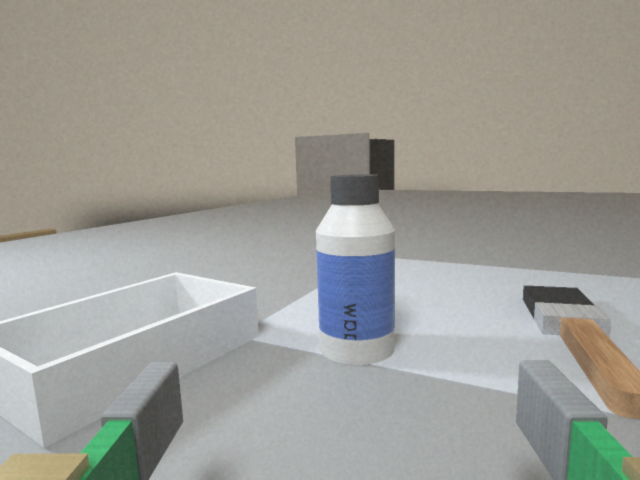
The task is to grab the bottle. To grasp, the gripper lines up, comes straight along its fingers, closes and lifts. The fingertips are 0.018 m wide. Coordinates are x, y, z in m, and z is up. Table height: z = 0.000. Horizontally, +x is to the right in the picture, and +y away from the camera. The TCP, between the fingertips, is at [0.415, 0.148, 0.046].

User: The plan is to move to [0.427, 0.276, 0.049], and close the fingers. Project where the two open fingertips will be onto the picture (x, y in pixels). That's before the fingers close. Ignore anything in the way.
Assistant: [267, 275] and [440, 272]

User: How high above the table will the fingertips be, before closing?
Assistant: 0.049 m

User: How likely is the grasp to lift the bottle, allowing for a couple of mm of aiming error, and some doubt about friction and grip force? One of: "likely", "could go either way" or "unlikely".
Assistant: likely

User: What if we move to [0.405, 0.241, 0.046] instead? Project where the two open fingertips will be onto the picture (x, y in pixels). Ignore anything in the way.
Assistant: [217, 298] and [415, 296]

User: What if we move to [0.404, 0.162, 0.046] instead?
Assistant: [163, 372] and [467, 371]

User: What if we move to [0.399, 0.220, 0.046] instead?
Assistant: [196, 313] and [414, 310]

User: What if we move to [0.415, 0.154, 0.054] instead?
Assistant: [184, 361] and [510, 359]

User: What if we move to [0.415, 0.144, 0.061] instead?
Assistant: [171, 353] and [526, 351]

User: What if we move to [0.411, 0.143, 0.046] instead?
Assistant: [164, 401] and [512, 401]
